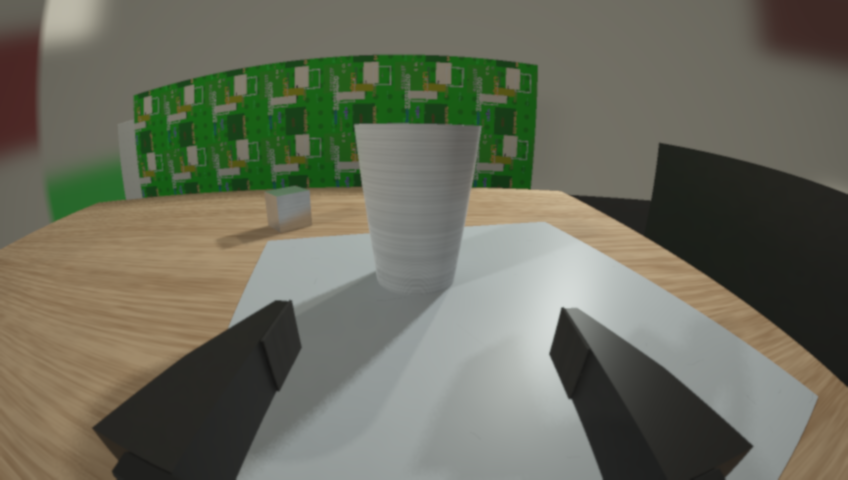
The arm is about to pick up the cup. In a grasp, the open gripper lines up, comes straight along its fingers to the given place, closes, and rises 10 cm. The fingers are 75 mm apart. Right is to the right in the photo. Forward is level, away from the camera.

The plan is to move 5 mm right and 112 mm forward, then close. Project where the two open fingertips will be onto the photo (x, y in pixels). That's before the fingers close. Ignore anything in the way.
(369, 216) and (495, 219)

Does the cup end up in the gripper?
No
